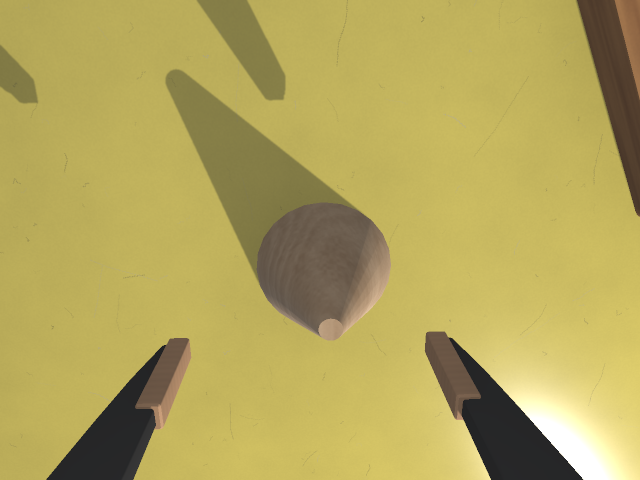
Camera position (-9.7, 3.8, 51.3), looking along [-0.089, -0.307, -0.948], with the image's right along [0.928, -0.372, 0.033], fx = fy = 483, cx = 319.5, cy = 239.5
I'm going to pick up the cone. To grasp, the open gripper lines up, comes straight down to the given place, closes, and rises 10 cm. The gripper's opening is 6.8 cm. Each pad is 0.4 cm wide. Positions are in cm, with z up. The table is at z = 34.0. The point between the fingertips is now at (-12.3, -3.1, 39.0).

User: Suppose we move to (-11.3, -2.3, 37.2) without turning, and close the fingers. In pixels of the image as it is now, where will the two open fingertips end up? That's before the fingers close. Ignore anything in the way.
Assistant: (221, 286) and (434, 281)

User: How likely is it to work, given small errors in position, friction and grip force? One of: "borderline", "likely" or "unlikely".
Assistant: borderline

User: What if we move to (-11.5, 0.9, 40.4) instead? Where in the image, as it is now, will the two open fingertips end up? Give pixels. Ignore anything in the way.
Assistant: (129, 229) and (419, 223)

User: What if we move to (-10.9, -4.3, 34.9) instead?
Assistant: (262, 304) and (443, 300)

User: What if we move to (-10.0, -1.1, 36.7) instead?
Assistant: (246, 235) and (459, 231)

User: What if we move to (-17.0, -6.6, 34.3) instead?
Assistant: (150, 395) and (316, 390)

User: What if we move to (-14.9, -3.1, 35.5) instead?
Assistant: (146, 321) and (334, 317)
